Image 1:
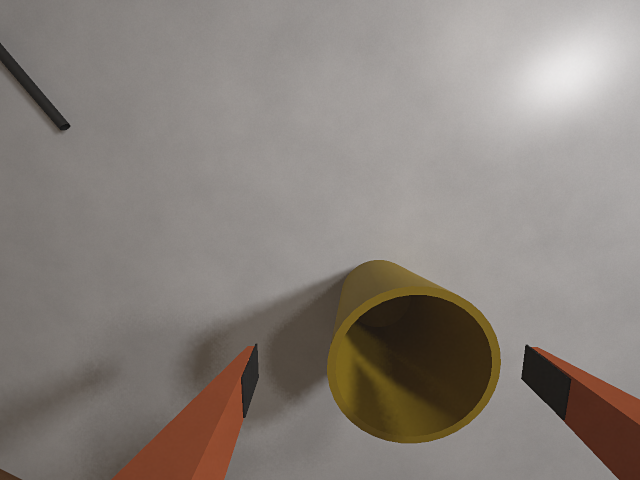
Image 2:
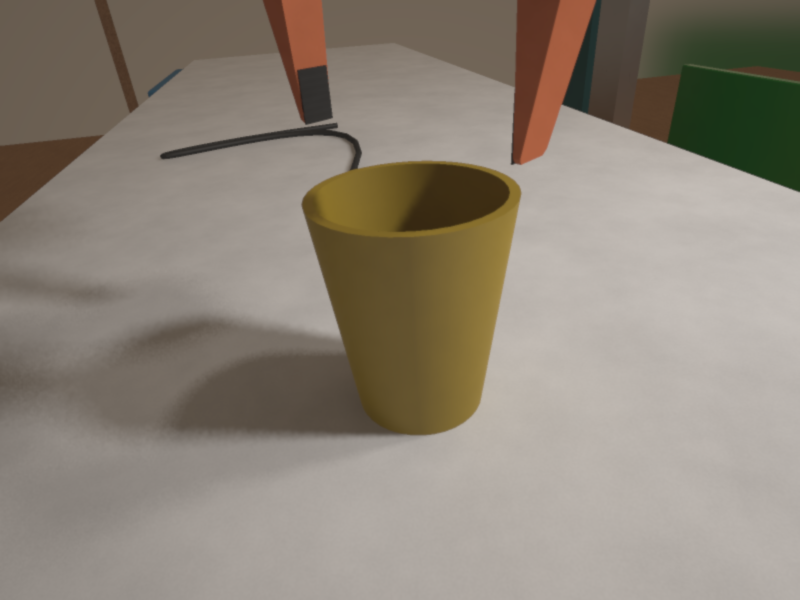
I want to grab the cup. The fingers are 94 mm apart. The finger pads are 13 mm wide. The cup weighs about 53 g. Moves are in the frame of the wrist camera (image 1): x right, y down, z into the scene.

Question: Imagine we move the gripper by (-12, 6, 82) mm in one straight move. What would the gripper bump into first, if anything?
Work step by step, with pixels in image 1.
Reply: Path of the gripper's tip: (389, 361) to (340, 319)
Height above the table: 97 mm to 18 mm
After 15 mm, a finger hits the cup at (494, 350).
Answer: The cup

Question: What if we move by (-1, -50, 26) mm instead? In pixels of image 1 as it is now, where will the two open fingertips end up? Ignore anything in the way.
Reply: (268, 225) and (482, 225)

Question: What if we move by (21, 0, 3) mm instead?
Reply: (316, 356) and (573, 357)

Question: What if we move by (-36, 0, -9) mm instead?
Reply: (143, 372) and (429, 373)

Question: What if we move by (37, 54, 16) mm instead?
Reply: (356, 476) and (587, 478)

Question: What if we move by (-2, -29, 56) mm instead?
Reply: (275, 266) and (450, 266)

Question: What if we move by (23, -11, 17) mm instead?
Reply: (323, 318) and (552, 319)

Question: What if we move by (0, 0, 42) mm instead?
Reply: (275, 327) and (466, 327)

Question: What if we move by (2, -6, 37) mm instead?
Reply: (277, 317) and (474, 318)
